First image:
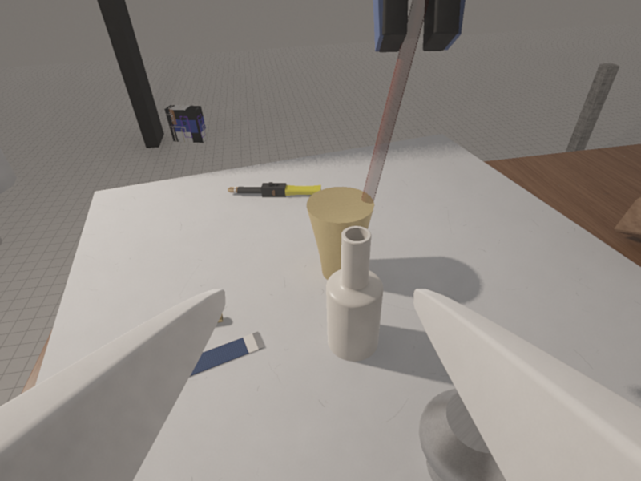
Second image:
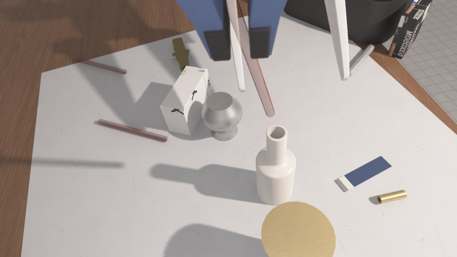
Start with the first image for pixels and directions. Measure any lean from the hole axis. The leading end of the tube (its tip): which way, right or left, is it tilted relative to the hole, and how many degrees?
Left, 11°
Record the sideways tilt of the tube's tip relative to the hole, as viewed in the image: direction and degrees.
Left, 11°
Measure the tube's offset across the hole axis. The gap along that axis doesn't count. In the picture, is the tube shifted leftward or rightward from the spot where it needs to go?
It's shifted rightward.
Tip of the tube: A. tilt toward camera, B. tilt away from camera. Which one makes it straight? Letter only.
B
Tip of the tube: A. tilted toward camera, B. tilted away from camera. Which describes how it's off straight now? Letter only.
A
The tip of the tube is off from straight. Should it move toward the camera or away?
away
